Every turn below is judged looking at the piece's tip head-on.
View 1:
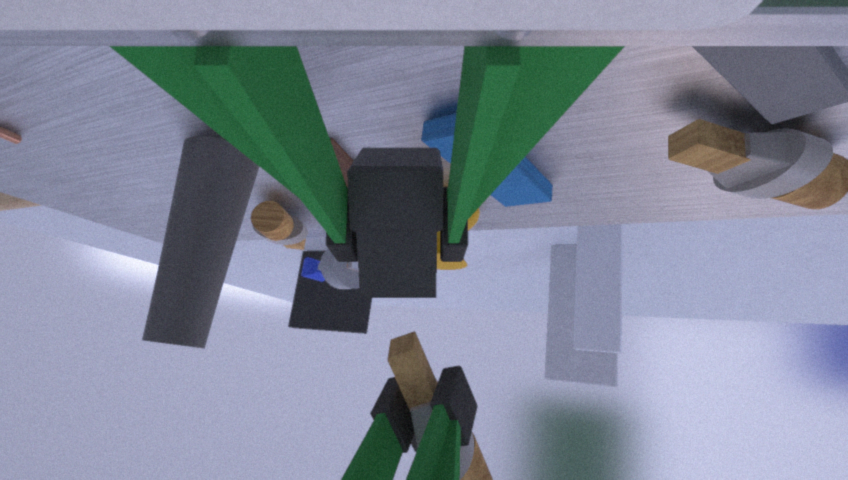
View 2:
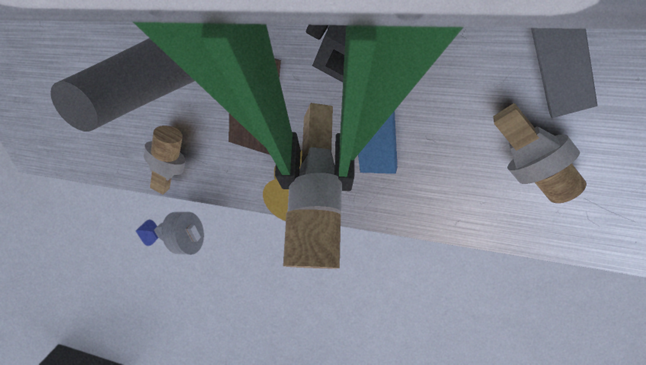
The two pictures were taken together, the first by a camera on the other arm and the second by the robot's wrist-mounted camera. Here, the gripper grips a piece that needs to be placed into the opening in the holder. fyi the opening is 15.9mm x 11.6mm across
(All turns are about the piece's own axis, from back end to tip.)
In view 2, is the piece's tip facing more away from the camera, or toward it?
away
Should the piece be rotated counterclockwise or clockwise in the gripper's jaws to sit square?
clockwise
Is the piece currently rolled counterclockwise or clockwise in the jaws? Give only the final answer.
counterclockwise
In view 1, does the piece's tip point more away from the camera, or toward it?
toward
